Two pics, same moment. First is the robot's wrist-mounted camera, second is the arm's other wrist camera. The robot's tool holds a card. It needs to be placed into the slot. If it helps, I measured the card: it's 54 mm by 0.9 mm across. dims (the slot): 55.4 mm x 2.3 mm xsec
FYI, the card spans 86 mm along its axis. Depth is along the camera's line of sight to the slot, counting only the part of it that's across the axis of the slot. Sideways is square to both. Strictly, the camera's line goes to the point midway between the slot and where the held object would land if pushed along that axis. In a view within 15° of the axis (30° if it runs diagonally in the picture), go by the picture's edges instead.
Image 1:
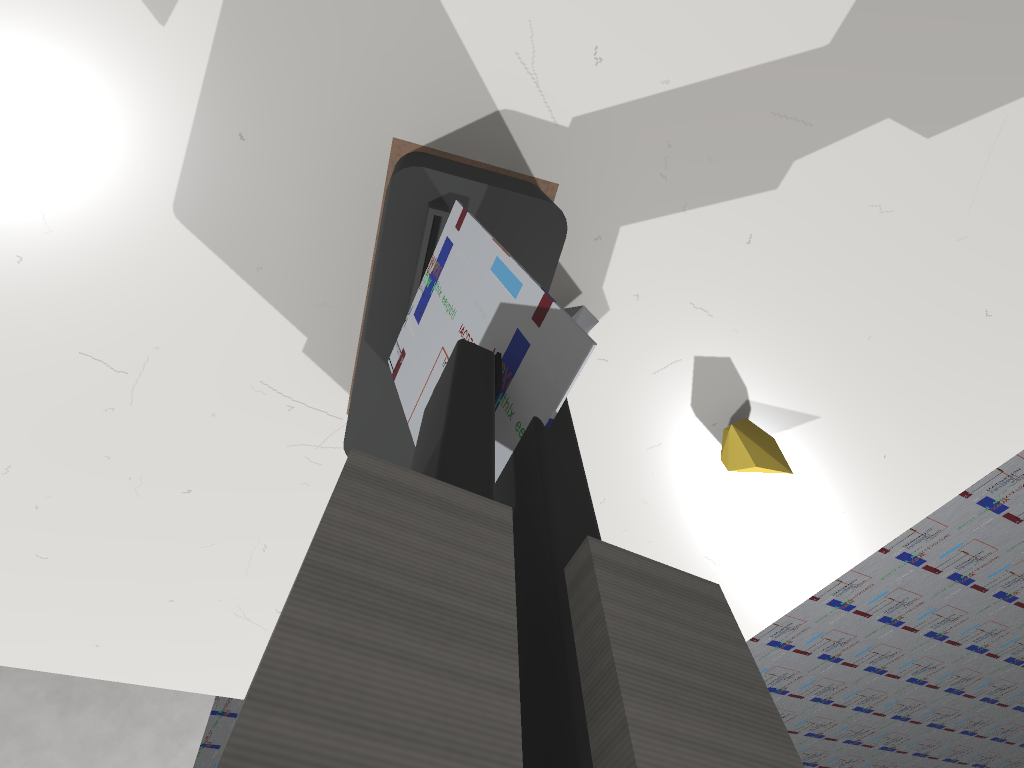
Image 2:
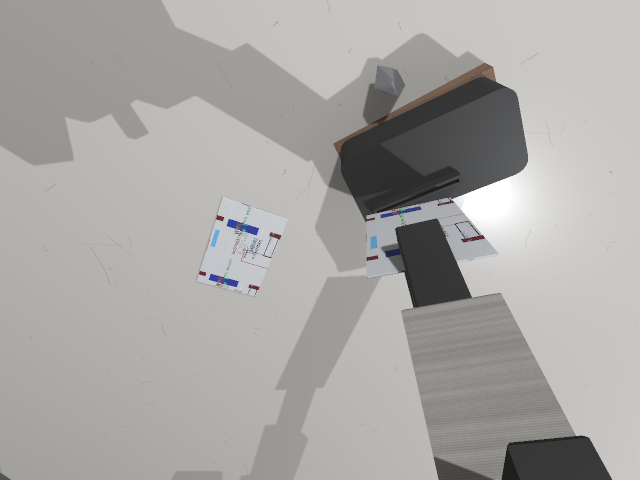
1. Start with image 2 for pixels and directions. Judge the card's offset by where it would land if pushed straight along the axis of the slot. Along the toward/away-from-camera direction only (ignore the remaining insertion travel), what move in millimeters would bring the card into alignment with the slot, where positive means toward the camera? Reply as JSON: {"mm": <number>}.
{"mm": 1.1}
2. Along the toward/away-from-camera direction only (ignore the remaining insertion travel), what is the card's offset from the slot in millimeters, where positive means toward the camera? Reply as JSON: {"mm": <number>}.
{"mm": -1.1}
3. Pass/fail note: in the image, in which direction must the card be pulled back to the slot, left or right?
Right
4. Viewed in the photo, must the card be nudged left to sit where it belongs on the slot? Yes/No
No
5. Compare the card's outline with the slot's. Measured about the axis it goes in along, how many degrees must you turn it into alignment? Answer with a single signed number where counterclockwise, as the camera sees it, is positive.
+11 degrees
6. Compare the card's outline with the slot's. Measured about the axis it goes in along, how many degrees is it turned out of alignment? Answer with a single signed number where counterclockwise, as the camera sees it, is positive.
-11 degrees
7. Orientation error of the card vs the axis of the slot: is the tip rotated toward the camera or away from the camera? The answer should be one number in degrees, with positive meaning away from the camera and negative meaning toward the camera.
13
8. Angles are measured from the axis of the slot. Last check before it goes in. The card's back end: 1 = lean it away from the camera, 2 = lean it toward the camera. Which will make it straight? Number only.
1
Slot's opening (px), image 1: (419, 303)
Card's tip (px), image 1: (421, 285)
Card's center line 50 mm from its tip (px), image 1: (466, 370)
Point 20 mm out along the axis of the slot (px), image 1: (418, 328)
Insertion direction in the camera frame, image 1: [-0.13, -0.48, 0.87]
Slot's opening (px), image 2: (416, 197)
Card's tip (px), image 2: (407, 207)
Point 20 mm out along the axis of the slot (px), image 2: (422, 212)
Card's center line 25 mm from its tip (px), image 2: (412, 219)
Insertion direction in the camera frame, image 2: [0.04, -0.57, 0.82]
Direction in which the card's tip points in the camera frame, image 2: [0.12, -0.38, 0.92]
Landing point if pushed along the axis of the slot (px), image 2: (405, 202)
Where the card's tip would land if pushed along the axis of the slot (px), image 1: (421, 279)
